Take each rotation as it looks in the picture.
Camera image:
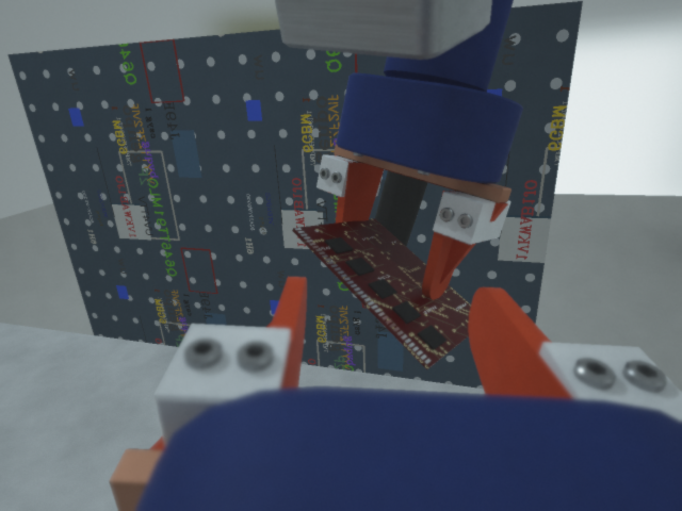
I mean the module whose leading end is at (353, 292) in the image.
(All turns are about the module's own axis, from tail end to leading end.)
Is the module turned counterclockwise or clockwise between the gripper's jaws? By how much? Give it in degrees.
clockwise, 21°
